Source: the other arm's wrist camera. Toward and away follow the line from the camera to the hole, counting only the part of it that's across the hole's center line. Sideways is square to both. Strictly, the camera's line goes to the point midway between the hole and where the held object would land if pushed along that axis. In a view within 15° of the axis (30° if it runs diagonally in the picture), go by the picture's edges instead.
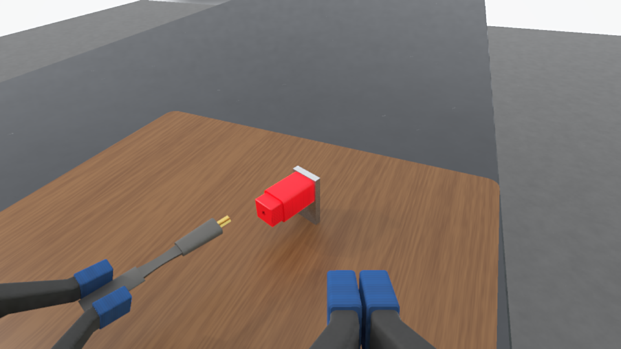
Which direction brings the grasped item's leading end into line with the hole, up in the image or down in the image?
down

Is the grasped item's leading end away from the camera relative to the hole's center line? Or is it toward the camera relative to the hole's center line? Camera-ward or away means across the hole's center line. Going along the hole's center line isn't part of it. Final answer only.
toward

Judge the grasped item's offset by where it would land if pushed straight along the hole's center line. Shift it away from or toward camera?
Away

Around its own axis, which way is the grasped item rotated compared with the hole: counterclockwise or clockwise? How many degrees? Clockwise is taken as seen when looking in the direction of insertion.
Hard to tell from this view: somewhere between 74.0° clockwise and 7.0° clockwise. I'd look again from closer, or from another side.

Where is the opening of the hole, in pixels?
(263,213)

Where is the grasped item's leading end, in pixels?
(229,218)

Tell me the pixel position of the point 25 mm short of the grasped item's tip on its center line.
(198,237)

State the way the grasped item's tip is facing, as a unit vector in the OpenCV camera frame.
[0.68, -0.44, 0.58]

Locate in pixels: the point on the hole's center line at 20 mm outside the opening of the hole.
(242,227)

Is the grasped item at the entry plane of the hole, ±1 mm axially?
no

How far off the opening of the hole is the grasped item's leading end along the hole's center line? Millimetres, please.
27 mm

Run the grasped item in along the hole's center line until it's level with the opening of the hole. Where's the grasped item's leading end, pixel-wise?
(258,200)
